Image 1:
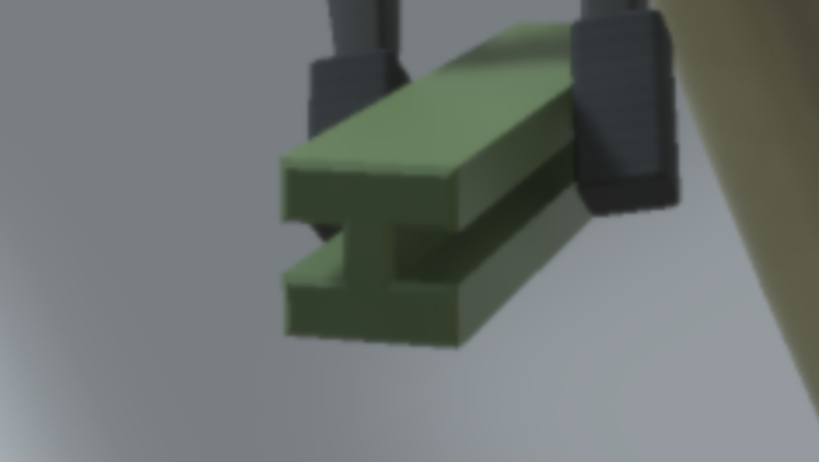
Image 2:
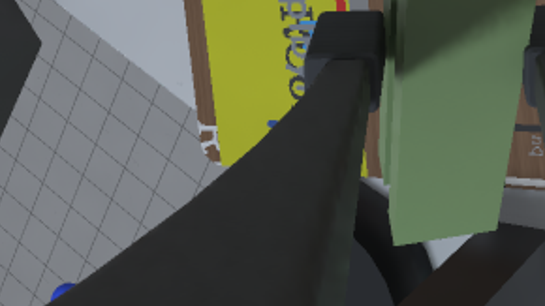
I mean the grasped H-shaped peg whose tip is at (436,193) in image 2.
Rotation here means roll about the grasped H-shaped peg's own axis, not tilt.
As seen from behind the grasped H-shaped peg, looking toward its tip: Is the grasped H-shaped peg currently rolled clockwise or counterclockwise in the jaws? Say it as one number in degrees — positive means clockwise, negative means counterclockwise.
-9.5

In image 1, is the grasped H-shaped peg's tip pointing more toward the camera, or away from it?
toward

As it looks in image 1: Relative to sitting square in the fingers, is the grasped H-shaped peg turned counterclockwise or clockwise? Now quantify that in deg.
clockwise, 9.5°
